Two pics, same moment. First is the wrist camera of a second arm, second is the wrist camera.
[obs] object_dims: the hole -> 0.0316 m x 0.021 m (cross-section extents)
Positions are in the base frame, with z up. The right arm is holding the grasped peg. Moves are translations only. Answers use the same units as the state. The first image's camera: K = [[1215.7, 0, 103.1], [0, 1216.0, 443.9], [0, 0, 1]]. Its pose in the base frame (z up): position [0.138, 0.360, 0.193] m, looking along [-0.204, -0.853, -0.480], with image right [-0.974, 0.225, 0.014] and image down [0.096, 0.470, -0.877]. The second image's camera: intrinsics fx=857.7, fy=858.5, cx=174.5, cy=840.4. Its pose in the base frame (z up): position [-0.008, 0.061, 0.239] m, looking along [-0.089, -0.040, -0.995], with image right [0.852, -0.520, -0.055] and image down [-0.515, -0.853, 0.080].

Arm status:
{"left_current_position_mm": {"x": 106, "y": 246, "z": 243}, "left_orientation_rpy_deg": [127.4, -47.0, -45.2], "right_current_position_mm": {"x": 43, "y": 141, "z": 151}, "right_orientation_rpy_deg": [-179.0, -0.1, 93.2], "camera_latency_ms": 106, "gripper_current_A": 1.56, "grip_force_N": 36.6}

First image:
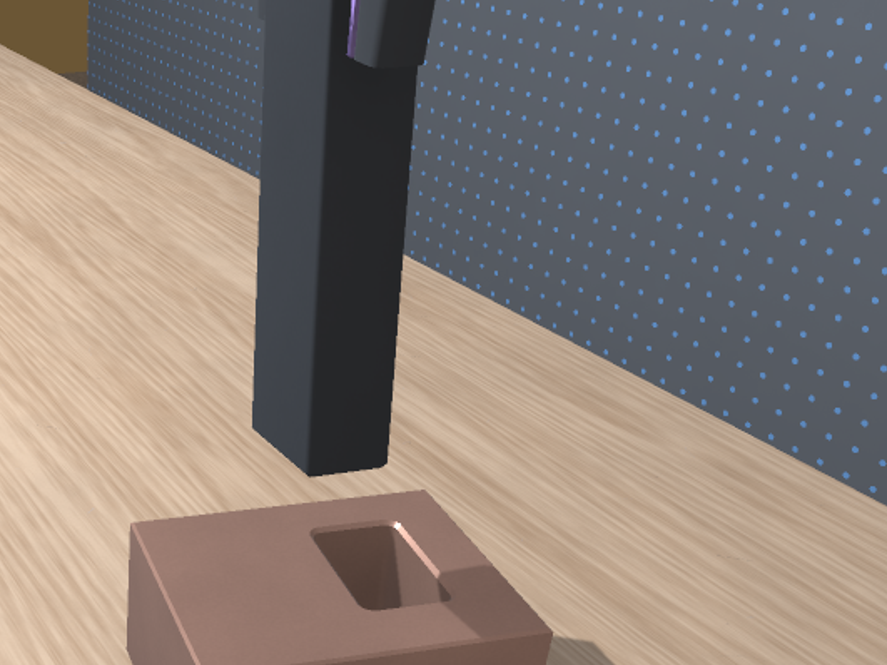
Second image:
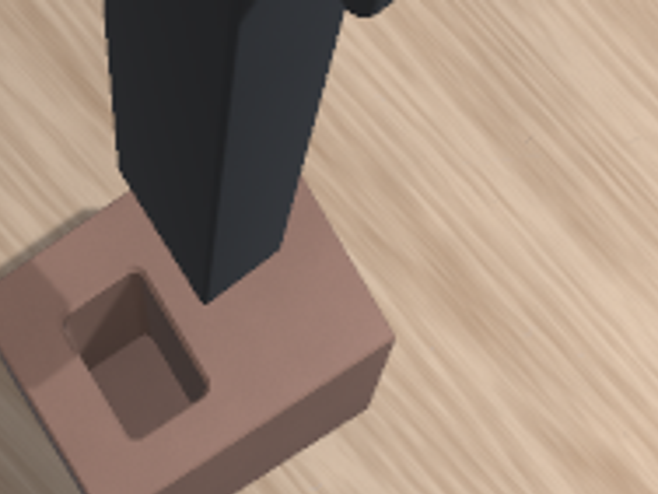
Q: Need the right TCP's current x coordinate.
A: 43 mm
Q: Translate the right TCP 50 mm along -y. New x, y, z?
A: {"x": 43, "y": 91, "z": 151}
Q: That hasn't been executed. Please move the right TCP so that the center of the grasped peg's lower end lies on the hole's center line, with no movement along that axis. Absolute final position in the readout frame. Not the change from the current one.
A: {"x": 24, "y": 140, "z": 151}
